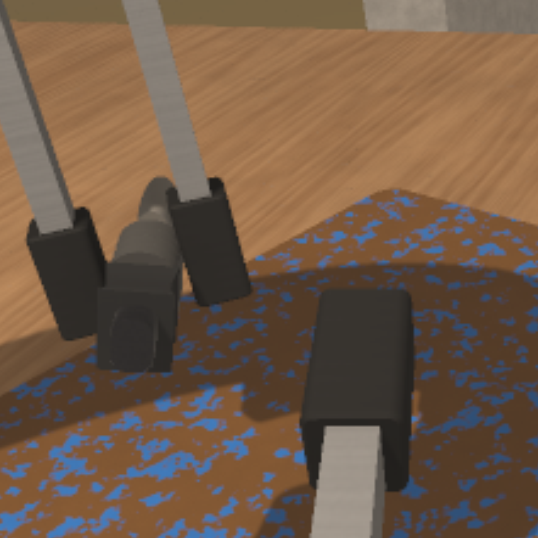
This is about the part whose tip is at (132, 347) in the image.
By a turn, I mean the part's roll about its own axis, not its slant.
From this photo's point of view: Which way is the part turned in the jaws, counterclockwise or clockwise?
Clockwise
